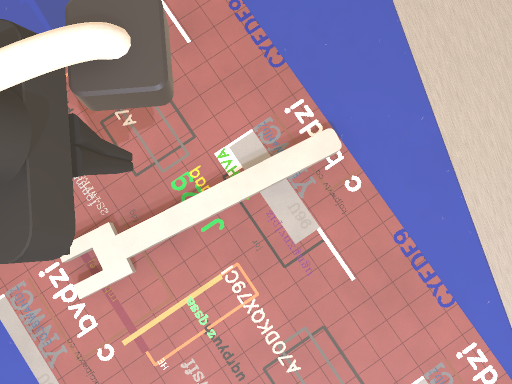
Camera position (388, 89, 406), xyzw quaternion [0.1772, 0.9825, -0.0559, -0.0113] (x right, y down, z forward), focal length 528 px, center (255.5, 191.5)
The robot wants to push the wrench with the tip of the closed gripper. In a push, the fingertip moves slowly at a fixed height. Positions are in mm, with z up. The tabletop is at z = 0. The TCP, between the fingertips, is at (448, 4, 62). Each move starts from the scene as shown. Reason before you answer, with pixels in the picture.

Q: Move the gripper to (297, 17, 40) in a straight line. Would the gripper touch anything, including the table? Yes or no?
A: Path of the gripper's tip: (124, 163) to (339, 112)
Height above the table: 62 mm to 40 mm
Nothing is in the way.
Answer: No

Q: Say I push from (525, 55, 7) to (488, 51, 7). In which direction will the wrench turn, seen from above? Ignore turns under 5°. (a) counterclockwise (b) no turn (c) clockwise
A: Center of mass: (193, 211)
Path: (68, 274) to (112, 252)
The line of the push goes through the center of mass.
That leaves almost no lever to turn it.
Answer: b

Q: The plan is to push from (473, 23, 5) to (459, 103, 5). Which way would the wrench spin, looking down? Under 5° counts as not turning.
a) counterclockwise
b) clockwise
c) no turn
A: Center of mass: (193, 211)
Path: (120, 210) to (172, 304)
Looking along the push, its line passes 47 mm right of the center of mass.
Pushing on the right turns it counterclockwise.
Answer: a
